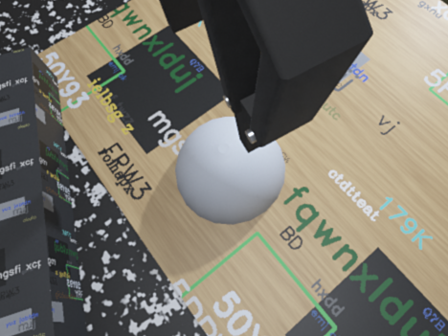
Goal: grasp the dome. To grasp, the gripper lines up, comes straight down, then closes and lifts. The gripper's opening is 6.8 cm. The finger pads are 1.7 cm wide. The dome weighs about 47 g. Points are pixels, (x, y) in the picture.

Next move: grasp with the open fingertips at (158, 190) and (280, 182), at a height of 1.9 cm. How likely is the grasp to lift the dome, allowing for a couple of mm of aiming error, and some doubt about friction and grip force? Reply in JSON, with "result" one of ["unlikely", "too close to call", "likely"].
{"result": "unlikely"}
